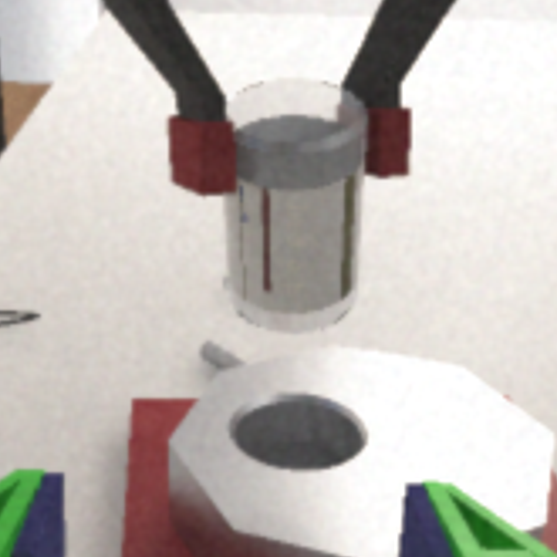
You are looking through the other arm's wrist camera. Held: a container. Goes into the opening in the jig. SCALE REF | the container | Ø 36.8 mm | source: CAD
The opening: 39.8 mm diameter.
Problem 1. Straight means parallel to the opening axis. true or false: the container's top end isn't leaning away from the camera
true
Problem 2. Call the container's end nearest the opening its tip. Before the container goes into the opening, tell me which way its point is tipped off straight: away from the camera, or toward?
Away
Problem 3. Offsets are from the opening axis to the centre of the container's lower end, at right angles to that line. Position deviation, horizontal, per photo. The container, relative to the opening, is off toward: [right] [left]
Left
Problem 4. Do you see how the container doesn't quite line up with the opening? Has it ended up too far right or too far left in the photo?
It's ended up too far left.
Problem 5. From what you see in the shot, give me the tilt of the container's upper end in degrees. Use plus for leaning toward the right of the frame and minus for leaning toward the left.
-2°
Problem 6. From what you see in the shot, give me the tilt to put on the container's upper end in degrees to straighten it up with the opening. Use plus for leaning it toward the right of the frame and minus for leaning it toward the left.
2°
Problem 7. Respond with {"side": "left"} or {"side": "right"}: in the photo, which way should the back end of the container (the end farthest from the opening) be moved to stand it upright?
{"side": "right"}
